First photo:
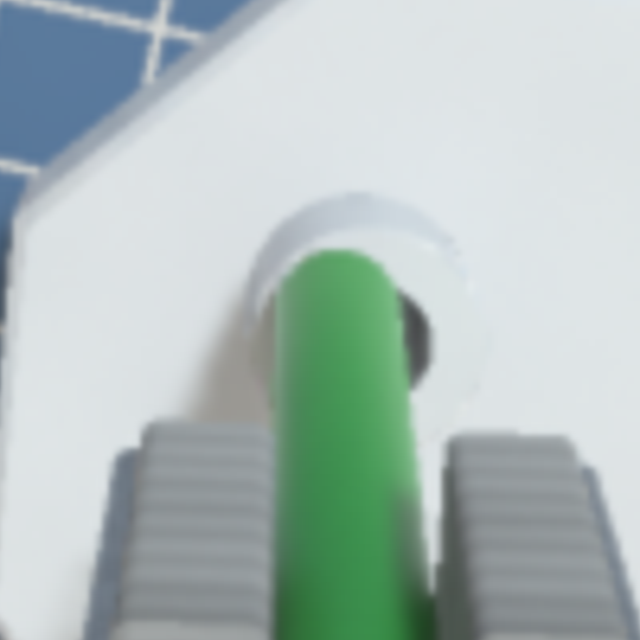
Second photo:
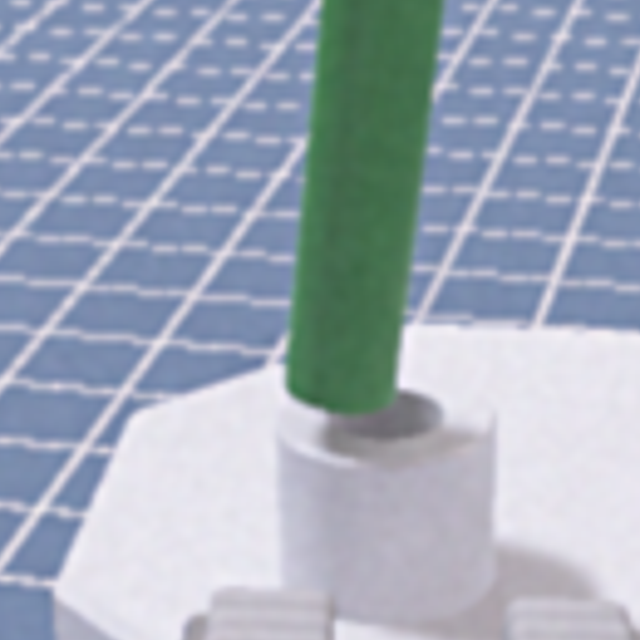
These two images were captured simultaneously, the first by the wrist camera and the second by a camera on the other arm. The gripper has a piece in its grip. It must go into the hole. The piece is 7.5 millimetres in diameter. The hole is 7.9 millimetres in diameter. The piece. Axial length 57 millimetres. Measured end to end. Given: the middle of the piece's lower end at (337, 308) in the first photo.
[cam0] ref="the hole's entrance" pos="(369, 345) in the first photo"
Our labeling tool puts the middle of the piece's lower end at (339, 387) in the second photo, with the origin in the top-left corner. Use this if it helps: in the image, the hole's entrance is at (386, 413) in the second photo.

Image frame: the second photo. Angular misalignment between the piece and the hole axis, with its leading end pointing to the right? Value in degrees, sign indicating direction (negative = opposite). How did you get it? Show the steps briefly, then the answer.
Leading end at (339, 387)
20 mm back along its center line: (372, 98)
If it were straight, that would be at (336, 92)
The difference has a component of 35.4 px to the right
At about 16.36 px/mm, that's 35.4 / 16.36 = 2.2 mm
Its tail end leans asin(2.2 / 20) = 6° that way, so its leading end points to the left
Final answer: -6
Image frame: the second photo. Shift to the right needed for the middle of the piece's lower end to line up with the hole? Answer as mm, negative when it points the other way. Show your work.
Leading end at (339, 387), hole at (386, 413)
Gap along the axis ≈ 2.9 mm
Pushed straight in, it lands at (340, 428)
Its miss has a component of 46.2 px to the left
Scale that way ≈ 15.14 px/mm
Offset = 46.2 / 15.14 = 3.1 mm
Final answer: +3.1
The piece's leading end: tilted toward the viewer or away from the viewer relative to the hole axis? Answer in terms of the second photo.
Away
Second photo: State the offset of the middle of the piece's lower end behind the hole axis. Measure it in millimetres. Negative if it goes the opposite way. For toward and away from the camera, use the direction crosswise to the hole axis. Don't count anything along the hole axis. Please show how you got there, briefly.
The second photo: leading end at (339, 387), hole at (386, 413)
The first photo: leading end at (337, 308), hole at (369, 345)
Let g be the gap along the axis, d the offset away from the second photo's camera, and s the offset to the right in the second photo
s ≈ -3.1 mm
In the second photo it looks 1.7 mm out along the axis: 0.9 g + 0.44 d = 1.7
In the first photo it looks -1.3 mm across the axis (right is positive): 0.96 d - 0.27 s = -1.3
Solving: g = 3.0 mm, d = -2.2 mm
Final answer: -2.2
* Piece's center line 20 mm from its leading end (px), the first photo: (343, 429)
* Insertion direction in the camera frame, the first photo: [-0.07, -0.22, 0.97]
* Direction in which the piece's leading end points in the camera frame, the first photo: [-0.03, -0.32, 0.95]
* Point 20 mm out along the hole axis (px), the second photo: (386, 126)
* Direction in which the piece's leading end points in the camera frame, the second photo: [-0.12, 0.86, 0.49]
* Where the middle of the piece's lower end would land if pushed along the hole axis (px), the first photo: (334, 297)
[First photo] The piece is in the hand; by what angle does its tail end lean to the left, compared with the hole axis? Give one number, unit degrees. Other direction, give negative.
+2
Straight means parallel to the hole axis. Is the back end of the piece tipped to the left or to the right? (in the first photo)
left
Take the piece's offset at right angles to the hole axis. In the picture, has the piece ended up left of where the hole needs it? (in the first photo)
Yes
